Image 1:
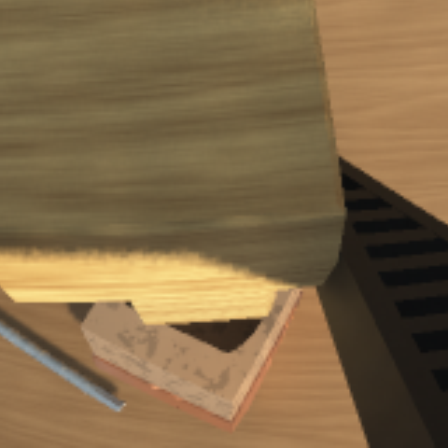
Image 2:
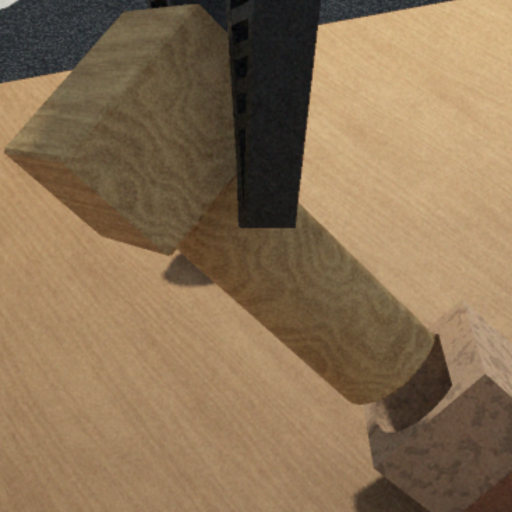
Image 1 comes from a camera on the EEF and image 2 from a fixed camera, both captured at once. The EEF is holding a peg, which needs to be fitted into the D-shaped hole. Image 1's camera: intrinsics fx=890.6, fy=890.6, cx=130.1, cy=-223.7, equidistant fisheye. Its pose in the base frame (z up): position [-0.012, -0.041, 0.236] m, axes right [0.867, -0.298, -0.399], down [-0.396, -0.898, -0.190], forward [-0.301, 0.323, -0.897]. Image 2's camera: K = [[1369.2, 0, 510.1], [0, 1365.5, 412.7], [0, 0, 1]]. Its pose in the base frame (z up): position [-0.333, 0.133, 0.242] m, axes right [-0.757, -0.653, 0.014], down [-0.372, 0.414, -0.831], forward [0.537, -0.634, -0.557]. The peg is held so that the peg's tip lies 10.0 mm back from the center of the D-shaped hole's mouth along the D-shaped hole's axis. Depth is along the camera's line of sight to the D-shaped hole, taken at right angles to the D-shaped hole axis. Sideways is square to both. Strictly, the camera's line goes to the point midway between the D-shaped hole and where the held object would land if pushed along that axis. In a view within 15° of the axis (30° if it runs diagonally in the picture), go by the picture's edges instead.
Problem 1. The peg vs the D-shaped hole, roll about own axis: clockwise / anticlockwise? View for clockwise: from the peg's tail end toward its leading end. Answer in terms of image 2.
Anticlockwise

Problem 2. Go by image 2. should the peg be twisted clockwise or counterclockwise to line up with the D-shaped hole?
clockwise

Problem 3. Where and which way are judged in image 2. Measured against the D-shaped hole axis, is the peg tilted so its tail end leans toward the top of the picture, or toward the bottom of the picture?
Up

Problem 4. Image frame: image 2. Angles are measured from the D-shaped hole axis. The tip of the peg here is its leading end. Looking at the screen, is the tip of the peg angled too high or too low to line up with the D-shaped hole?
Too low

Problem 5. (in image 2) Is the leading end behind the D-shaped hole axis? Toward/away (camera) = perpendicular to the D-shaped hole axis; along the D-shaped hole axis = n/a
Yes

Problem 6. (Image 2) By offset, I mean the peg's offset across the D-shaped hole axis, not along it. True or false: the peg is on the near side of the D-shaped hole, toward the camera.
False

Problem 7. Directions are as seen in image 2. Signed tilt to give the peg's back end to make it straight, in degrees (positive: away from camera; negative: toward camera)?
+3°

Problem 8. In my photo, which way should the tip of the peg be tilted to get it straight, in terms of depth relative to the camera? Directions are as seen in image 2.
Toward the camera
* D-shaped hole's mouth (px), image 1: (195, 295)
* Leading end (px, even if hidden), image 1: (204, 284)
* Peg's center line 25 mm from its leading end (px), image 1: (195, 253)
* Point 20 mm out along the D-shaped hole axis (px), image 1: (193, 270)
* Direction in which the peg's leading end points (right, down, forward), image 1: [0.15, 0.74, 0.65]
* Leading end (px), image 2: (391, 357)
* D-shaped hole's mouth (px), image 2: (419, 380)
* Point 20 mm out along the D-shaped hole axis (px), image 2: (369, 338)
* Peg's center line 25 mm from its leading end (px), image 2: (331, 301)
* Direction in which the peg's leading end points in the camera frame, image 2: [0.59, 0.58, 0.56]
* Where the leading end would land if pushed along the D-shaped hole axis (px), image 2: (416, 378)
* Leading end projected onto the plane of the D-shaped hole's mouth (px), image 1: (205, 296)

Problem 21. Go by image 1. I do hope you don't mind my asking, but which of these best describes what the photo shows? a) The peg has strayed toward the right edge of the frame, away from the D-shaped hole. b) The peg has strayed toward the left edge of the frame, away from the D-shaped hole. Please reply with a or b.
a
